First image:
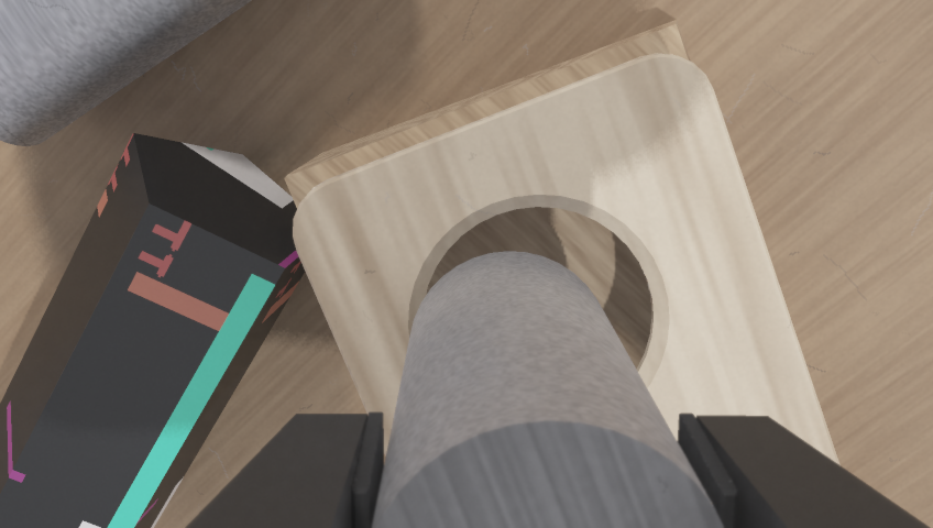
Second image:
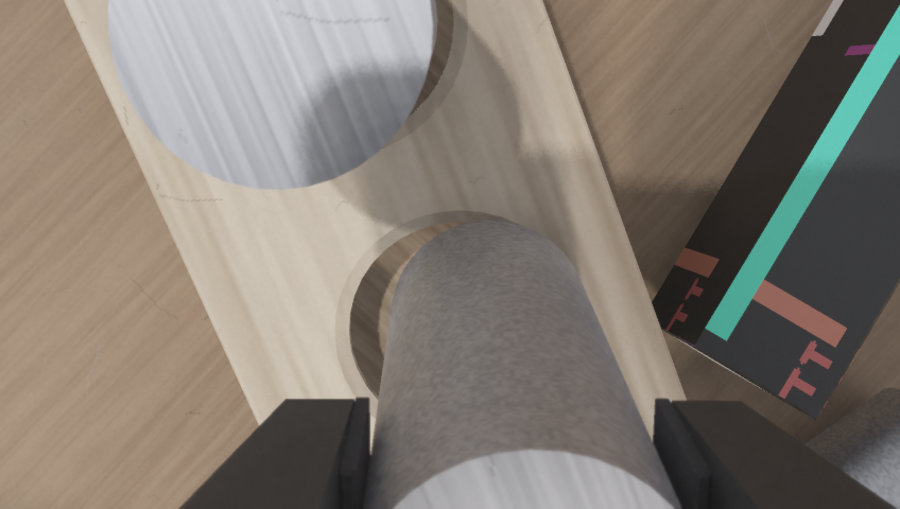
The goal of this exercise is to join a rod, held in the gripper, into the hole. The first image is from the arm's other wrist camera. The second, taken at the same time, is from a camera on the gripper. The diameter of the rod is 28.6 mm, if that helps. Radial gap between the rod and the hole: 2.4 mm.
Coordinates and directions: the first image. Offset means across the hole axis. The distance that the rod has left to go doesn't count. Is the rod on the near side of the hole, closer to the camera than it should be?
No
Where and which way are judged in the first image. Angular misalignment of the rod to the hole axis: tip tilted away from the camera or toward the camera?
away
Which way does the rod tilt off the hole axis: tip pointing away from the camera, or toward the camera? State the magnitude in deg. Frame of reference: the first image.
away, 3 degrees
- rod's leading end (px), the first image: [509, 350]
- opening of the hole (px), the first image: [538, 323]
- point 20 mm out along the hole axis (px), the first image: [550, 368]
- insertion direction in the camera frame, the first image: [0.00, -0.22, 0.98]
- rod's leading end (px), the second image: [489, 315]
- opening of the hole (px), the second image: [460, 333]
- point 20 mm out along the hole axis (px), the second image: [462, 379]
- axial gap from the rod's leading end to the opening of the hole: 2 mm
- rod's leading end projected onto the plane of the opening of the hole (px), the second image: [488, 311]
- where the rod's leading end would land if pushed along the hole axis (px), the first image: [509, 346]
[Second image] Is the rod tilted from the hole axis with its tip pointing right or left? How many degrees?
0 degrees
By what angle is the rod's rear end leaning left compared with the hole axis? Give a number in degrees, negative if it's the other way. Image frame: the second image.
0
